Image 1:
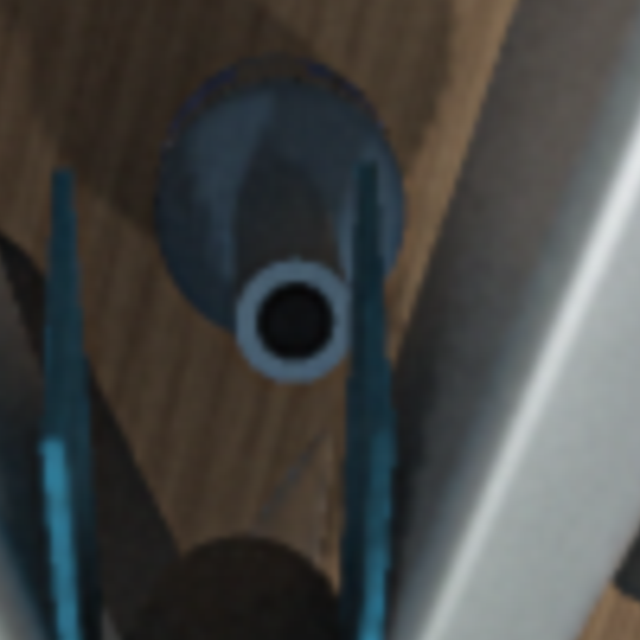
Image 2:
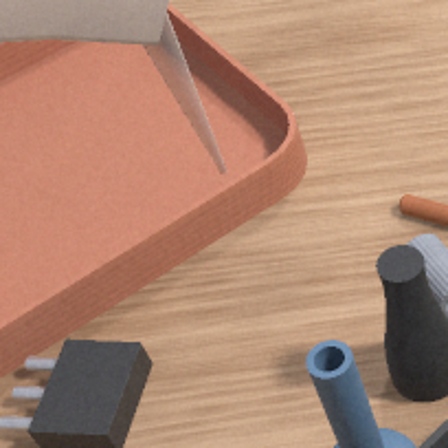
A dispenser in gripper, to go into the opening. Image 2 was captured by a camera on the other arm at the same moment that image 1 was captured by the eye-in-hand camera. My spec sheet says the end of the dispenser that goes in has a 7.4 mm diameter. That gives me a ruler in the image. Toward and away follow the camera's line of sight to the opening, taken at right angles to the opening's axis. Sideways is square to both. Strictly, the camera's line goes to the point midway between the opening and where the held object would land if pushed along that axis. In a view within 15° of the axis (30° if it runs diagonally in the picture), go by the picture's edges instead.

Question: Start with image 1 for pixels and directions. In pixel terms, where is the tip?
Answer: [323, 442]
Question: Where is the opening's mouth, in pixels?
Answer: [295, 322]
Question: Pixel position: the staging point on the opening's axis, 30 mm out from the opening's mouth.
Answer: [304, 390]
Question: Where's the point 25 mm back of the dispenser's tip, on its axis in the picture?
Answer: [292, 519]
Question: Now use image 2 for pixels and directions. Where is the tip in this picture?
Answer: [223, 171]
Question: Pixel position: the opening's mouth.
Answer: [329, 358]
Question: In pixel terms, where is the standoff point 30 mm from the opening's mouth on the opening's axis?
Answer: [303, 291]
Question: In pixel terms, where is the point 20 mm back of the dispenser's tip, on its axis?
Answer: [194, 112]
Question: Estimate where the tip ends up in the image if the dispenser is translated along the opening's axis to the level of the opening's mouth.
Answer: [304, 368]
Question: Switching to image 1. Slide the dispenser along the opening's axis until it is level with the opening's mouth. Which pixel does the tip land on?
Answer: [294, 254]
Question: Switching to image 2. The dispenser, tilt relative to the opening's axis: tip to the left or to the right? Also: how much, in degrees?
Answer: Right, 2°
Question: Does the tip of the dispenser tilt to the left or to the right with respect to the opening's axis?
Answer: Right
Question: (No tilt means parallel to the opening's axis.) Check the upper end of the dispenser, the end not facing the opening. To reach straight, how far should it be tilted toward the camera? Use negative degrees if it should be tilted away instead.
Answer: -7°
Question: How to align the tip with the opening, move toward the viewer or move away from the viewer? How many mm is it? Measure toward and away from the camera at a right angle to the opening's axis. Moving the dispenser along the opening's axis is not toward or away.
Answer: Away, 0.2 mm
